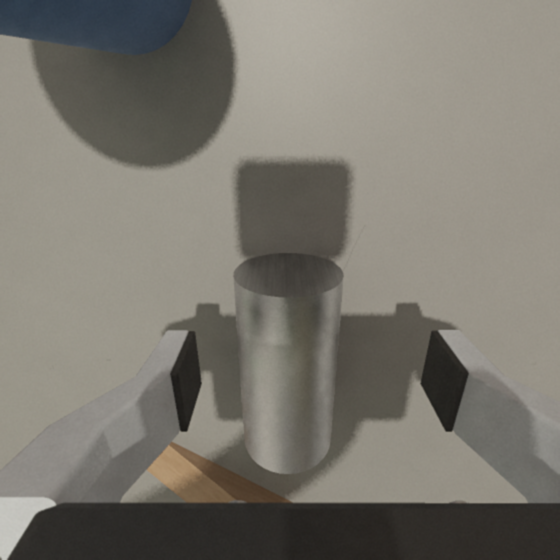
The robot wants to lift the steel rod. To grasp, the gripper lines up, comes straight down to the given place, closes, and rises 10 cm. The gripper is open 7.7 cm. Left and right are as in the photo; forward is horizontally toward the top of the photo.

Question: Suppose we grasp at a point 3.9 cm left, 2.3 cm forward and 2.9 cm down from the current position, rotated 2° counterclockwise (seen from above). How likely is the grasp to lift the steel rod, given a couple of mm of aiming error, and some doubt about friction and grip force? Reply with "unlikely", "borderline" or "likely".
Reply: unlikely
